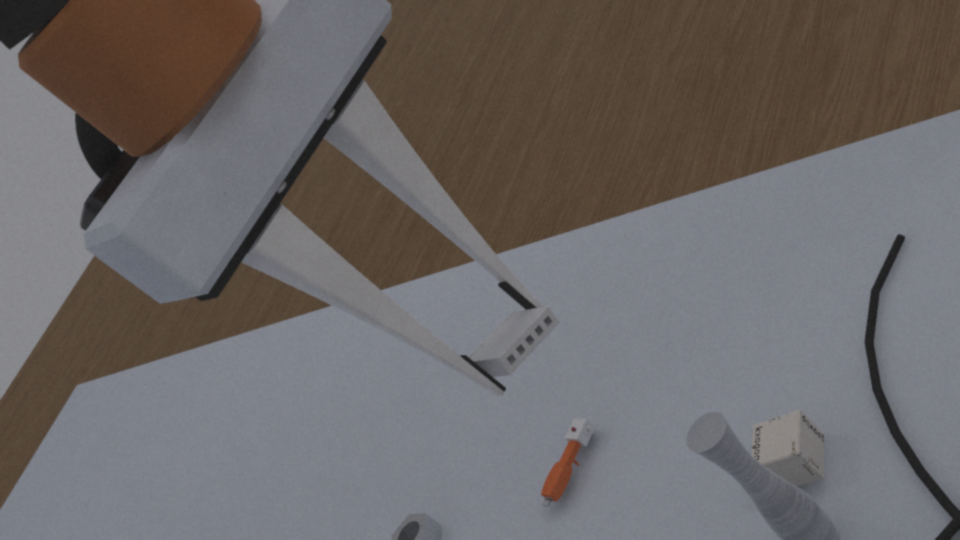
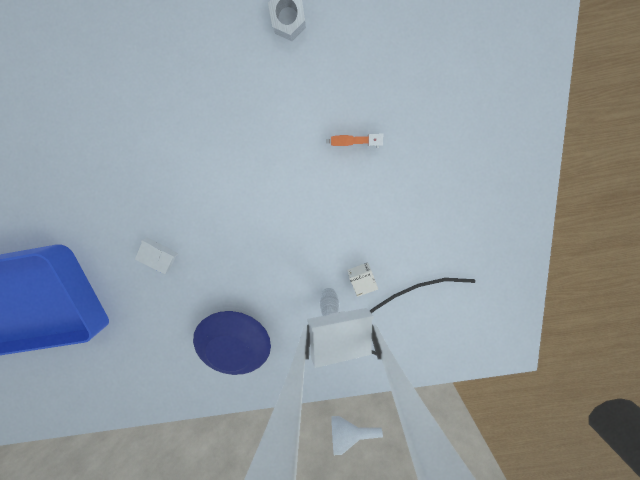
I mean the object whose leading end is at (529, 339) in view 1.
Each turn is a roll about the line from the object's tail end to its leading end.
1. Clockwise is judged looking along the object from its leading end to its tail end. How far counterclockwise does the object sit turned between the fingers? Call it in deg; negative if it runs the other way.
-16
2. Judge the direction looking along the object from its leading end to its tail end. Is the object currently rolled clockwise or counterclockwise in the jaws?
clockwise
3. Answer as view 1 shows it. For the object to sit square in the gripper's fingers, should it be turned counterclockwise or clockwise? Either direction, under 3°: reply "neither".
counterclockwise
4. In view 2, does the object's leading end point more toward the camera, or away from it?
away
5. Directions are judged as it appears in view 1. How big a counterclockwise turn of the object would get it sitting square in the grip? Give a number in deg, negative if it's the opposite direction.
+16
